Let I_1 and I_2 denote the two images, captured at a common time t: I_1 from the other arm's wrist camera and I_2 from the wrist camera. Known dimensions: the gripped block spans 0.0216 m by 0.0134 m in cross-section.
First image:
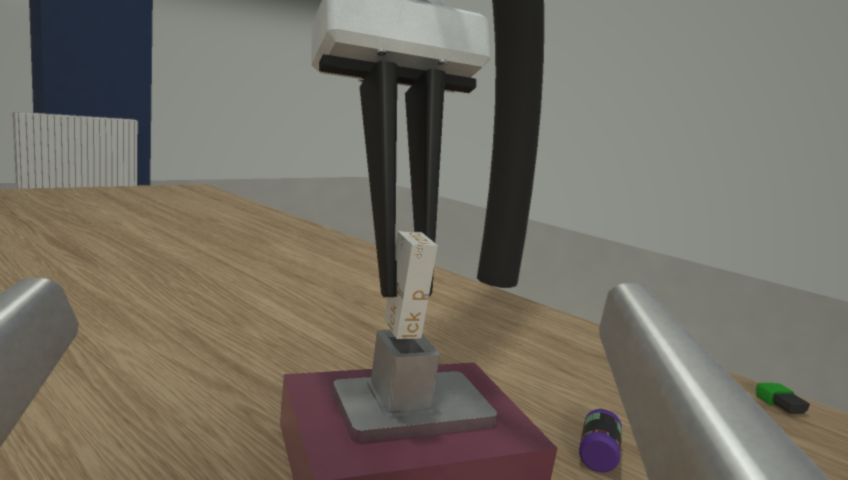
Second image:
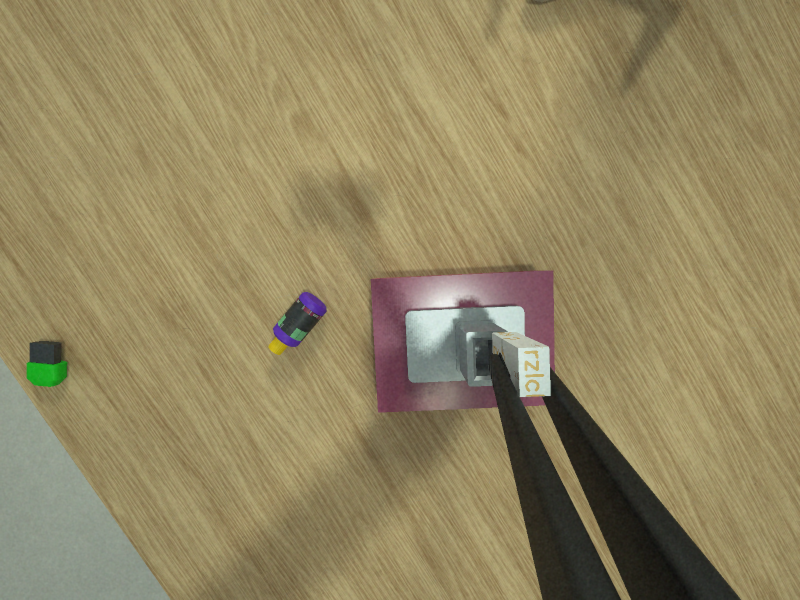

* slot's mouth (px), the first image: (407, 342)
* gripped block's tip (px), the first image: (402, 329)
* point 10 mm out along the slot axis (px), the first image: (409, 325)
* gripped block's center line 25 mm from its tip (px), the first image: (409, 284)
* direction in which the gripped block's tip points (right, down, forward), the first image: [-0.16, 0.95, 0.27]
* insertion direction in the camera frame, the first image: [-0.13, 0.96, 0.24]
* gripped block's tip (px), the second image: (504, 350)
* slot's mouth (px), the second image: (488, 358)
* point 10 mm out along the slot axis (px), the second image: (492, 362)
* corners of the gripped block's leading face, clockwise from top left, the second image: (491, 332), (515, 331), (516, 369), (493, 370)
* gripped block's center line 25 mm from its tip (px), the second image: (517, 360)
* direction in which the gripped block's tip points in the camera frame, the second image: [0.03, -0.04, 1.00]
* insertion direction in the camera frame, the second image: [0.01, -0.08, 1.00]
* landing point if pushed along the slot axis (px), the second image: (499, 346)
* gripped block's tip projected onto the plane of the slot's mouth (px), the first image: (399, 348)

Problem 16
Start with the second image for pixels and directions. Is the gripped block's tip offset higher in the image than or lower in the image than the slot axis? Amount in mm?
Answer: higher, 7.3 mm

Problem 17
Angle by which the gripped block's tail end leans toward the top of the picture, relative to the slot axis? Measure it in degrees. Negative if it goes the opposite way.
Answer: 2

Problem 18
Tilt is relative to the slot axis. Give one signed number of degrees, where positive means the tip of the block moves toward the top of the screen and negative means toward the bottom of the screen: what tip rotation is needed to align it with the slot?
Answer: 2

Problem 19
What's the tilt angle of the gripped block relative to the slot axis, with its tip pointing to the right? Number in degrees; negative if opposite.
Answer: 1

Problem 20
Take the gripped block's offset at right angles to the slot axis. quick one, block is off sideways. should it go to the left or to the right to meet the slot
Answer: to the left
